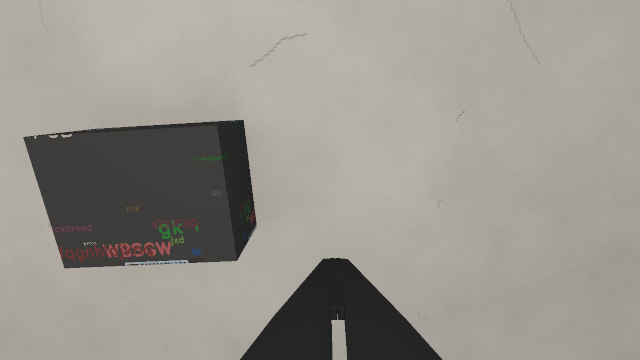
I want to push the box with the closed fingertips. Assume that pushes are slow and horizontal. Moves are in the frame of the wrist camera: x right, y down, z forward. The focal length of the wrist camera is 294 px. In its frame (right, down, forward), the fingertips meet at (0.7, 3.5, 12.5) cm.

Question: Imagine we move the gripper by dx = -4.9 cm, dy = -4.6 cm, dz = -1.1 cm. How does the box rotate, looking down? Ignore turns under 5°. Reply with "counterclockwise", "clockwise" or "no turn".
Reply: counterclockwise

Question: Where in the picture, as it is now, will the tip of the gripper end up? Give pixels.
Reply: (209, 150)
